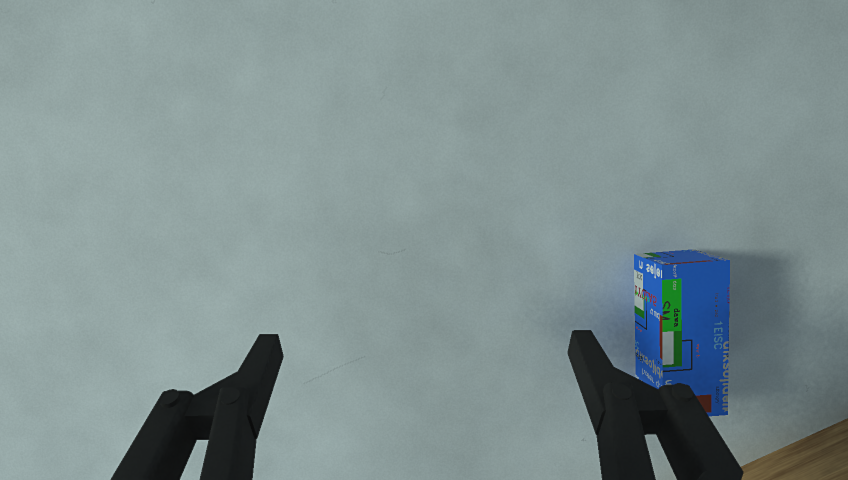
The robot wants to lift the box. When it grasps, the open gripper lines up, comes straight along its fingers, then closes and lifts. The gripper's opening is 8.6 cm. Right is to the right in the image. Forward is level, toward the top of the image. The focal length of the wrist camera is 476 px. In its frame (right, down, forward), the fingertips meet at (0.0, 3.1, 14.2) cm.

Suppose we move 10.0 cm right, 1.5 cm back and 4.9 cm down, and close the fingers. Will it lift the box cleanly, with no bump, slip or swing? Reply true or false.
true

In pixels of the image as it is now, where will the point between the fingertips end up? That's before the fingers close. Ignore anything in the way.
(672, 335)

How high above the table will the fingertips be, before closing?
1.4 cm
